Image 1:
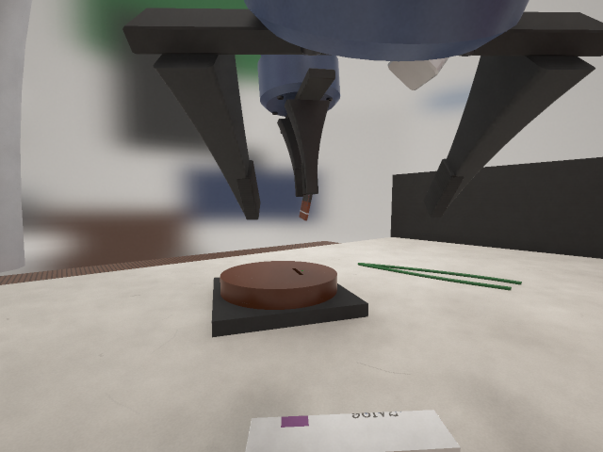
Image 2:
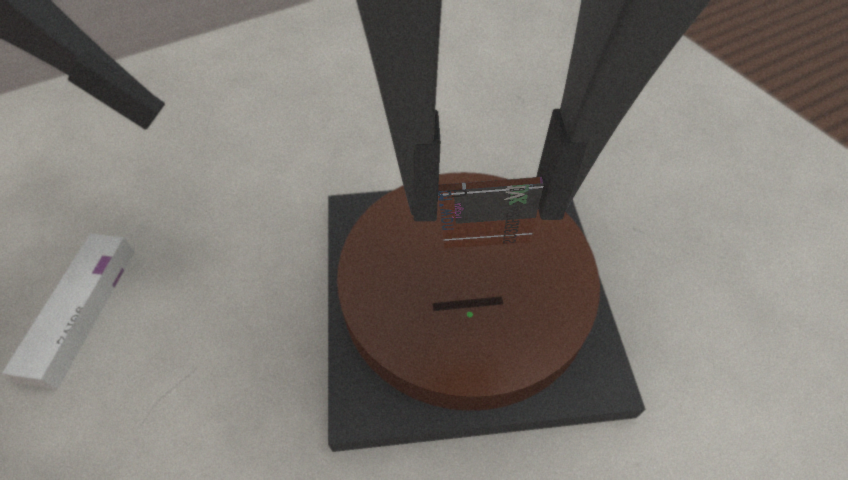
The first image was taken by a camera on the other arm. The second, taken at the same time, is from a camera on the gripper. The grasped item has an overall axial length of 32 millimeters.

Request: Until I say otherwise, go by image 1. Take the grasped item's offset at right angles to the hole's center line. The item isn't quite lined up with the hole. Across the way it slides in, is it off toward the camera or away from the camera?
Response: away
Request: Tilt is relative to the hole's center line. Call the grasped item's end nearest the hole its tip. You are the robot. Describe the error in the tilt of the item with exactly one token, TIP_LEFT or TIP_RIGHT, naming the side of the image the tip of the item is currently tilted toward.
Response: TIP_LEFT
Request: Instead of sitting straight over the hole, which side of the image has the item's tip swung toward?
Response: Left
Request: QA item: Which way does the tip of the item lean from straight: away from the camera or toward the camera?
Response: The tip leans 2° away from the camera.
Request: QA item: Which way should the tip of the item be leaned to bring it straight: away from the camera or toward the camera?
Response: The tip should be leaned 2° toward the camera.
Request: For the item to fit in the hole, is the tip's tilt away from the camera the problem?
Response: Yes
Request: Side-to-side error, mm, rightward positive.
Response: 4.3 mm
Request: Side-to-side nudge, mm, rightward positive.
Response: -4.3 mm
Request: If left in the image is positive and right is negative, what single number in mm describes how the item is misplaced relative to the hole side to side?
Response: -4.3 mm
